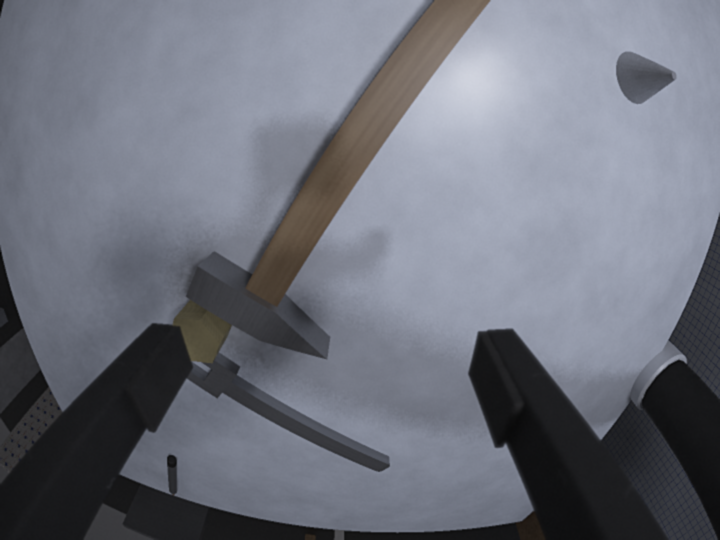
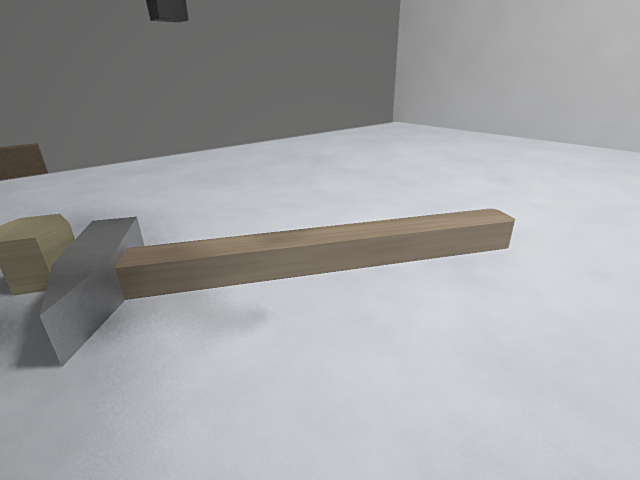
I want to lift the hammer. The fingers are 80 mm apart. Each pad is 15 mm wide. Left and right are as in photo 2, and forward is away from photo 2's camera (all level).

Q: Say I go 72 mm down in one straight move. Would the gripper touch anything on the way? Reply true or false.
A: false
